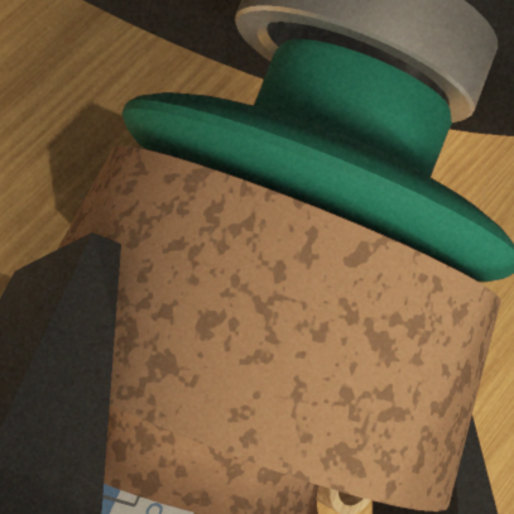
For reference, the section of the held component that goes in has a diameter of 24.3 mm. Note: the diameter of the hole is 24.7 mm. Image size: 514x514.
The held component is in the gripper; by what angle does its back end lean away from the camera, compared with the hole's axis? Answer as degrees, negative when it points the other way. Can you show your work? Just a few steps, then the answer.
If it were straight, the held component would be seen about 75° from end-on
It's seen about 76° from end-on
Its back end leans 76 - 75 = 1° away from the camera, so its tip points toward the camera
=> 1
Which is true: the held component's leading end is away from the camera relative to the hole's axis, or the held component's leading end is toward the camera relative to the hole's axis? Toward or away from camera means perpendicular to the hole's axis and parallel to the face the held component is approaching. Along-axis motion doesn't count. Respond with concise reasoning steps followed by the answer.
Tip at [366, 81], hole at [353, 71]
Gap along the axis ≈ 1.2 mm
Pushed straight in, it lands at [369, 73]
Its miss has a component of 4.3 px toward the camera
Scale that way ≈ 2.11 px/mm
Offset = 4.3 / 2.11 = 2.0 mm
=> toward
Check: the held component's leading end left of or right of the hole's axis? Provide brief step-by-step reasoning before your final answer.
Tip at [366, 81], hole at [353, 71]
Gap along the axis ≈ 1.2 mm
Pushed straight in, it lands at [369, 73]
Its miss has a component of 15.7 px right
Scale that way ≈ 7.8 px/mm
Offset = 15.7 / 7.8 = 2.0 mm
=> right
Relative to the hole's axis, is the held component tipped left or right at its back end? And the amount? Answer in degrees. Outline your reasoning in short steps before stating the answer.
Tip at [366, 81]
50 mm back along its center line: [222, 447]
If it were straight, that would be at [226, 449]
The difference has a component of 4.1 px left
At about 7.93 px/mm, that's 4.1 / 7.93 = 0.5 mm
Its back end leans asin(0.5 / 50) = 1° that way, so its tip points right
=> 1° left
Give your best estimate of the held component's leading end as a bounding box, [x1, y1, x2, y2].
[281, 39, 450, 119]
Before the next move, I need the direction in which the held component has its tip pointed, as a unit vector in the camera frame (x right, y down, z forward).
[0.36, -0.93, 0.02]
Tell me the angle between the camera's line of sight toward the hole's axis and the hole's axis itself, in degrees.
75
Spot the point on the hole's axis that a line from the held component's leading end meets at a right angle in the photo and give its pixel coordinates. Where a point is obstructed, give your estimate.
[349, 79]
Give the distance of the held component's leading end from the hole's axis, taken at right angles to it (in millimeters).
2.9
